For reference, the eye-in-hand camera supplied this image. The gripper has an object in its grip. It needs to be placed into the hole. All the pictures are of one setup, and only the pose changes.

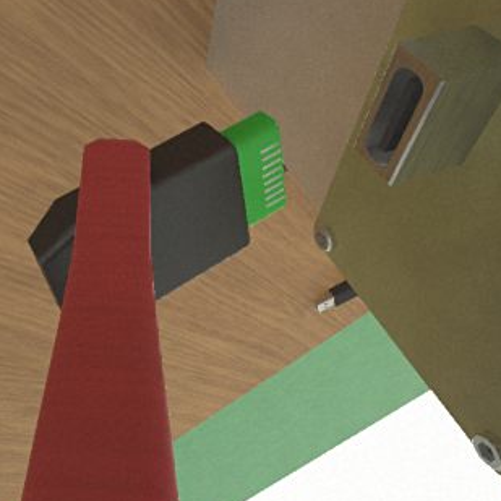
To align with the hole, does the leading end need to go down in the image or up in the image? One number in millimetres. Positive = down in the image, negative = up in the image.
-1.3
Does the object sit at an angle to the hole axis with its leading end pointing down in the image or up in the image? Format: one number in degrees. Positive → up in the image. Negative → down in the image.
13
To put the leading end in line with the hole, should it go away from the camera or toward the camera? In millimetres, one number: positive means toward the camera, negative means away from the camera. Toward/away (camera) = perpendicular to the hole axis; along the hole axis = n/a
1.7
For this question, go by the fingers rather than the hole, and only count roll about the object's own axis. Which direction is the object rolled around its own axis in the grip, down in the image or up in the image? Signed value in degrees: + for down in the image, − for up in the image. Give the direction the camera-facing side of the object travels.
-14

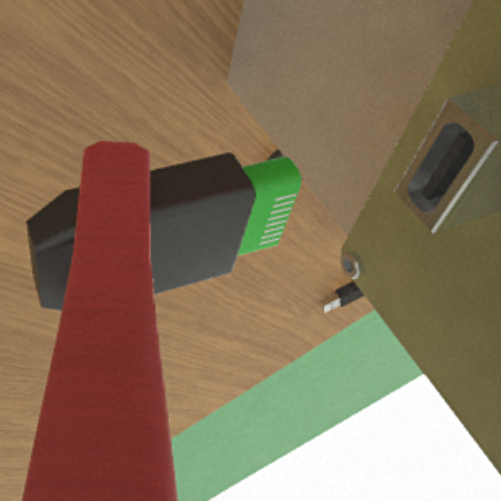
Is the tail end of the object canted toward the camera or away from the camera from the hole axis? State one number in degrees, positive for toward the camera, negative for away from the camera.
-1
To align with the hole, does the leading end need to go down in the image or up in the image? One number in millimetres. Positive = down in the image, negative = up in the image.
2.2
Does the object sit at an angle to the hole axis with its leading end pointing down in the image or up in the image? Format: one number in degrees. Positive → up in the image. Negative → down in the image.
-2
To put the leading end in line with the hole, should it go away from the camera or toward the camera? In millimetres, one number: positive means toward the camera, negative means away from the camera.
1.2
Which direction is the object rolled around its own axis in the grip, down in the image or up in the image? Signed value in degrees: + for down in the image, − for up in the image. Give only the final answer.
0

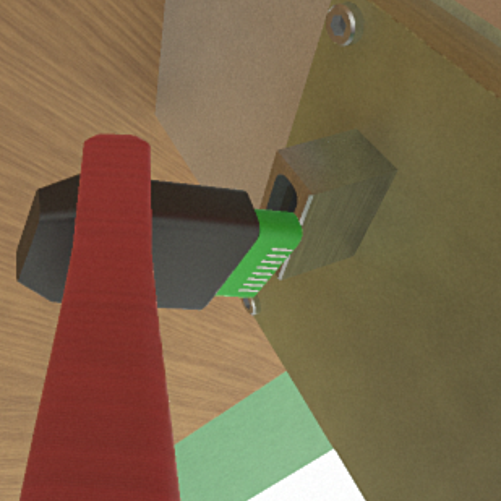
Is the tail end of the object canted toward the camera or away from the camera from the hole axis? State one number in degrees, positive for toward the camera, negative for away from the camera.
9
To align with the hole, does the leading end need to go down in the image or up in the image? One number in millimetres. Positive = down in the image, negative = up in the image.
-5.5
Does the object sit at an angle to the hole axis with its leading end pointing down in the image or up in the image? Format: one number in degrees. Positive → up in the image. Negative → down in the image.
-19
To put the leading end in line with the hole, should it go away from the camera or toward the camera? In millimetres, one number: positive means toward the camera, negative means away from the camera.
-2.8
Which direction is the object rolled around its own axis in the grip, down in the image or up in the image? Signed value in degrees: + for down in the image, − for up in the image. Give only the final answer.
-1

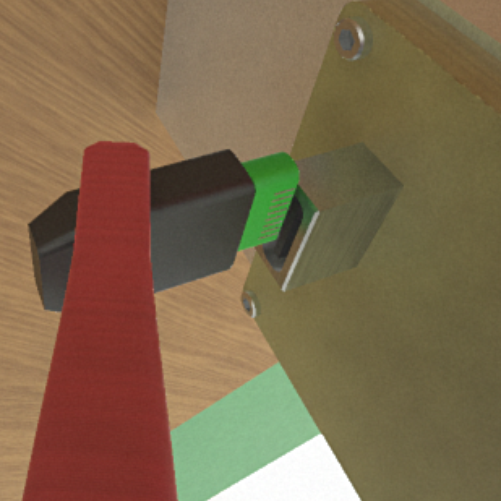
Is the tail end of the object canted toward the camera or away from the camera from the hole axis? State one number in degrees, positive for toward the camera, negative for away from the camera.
0
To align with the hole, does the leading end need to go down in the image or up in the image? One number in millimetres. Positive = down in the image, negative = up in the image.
5.4
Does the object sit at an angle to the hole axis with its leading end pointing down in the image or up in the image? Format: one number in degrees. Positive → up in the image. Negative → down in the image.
0
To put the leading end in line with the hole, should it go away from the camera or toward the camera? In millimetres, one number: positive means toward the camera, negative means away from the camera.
-7.3
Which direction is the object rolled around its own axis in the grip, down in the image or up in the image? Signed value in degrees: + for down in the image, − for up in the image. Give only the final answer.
0

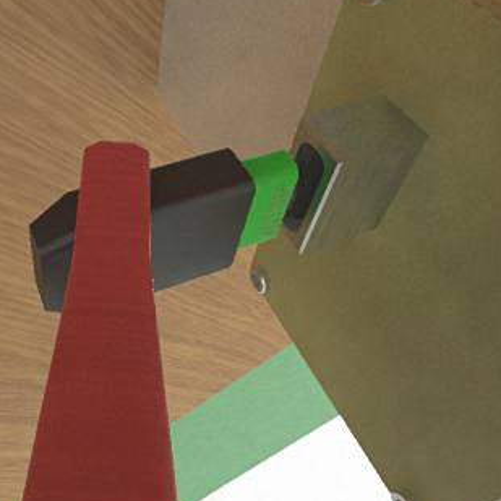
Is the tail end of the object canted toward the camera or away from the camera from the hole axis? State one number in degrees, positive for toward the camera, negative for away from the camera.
0
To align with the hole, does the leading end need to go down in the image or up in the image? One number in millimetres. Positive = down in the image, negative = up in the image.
0.2
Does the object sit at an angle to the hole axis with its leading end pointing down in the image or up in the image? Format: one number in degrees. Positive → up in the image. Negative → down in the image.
0
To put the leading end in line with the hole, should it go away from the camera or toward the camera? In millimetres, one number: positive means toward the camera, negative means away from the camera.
0.1
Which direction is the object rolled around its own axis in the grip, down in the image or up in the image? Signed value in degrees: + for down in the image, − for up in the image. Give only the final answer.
0

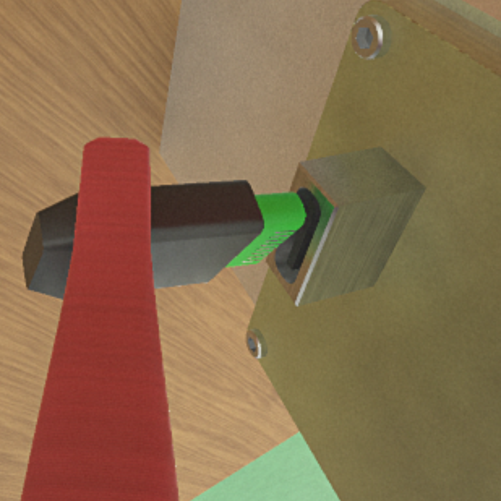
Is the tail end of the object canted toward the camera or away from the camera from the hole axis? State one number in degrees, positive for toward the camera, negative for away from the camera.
4
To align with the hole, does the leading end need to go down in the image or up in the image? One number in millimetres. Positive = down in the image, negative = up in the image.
2.0
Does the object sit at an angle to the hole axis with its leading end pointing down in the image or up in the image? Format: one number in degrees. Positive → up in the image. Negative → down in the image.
-6
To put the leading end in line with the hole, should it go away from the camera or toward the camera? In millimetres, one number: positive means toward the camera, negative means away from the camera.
1.4
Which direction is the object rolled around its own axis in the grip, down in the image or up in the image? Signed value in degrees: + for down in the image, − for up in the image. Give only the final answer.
12

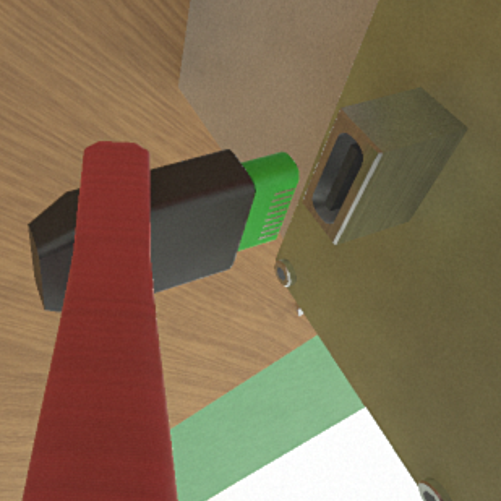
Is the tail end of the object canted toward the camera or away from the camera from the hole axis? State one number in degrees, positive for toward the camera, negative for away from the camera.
0
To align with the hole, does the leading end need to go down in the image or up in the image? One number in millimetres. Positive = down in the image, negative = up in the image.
0.0
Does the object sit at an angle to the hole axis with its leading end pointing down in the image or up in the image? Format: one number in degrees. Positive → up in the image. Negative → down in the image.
0
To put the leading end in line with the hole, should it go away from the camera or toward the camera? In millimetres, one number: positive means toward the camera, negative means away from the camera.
0.0
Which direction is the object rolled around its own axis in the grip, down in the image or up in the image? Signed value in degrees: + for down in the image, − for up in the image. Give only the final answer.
0

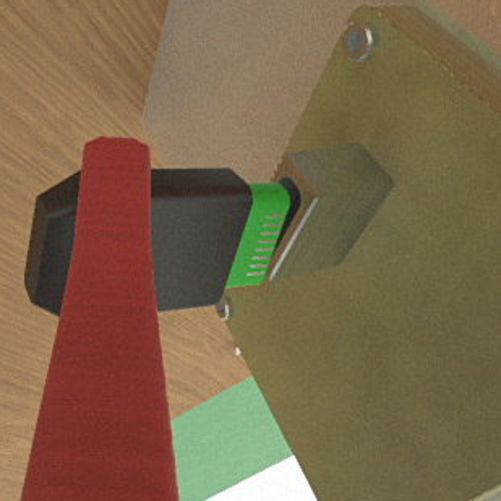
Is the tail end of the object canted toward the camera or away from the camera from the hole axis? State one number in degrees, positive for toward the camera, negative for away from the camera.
6
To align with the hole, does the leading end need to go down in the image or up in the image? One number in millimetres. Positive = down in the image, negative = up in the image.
-2.0
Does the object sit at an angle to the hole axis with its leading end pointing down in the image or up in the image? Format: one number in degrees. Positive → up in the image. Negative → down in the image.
-6
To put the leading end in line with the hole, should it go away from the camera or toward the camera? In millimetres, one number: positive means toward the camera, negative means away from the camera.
-4.0
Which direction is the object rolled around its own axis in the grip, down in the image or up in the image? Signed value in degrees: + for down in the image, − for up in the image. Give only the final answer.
-17
